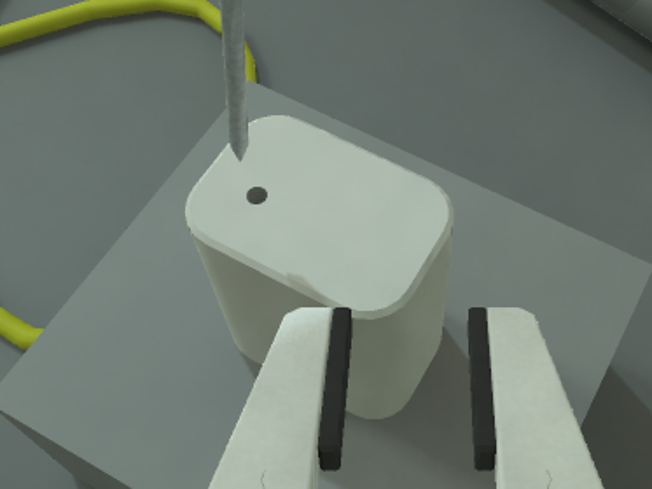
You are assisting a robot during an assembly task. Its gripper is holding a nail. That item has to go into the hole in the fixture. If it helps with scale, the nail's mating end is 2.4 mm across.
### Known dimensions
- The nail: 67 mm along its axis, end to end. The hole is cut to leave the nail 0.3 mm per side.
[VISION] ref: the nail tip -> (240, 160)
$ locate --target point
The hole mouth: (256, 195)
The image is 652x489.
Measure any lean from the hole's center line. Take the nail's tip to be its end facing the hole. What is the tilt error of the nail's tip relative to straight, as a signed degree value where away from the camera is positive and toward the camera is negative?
-2°
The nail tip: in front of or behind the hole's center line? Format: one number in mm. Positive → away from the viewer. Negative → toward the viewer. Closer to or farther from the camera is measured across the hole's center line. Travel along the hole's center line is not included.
-4.9
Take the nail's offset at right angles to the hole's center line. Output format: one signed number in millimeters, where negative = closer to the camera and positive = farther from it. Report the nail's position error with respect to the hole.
-4.9
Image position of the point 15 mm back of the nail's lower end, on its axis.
(235, 79)
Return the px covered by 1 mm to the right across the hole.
7.0
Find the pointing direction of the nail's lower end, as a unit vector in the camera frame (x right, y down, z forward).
[-0.13, 0.56, 0.82]
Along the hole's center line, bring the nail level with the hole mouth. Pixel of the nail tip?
(257, 224)
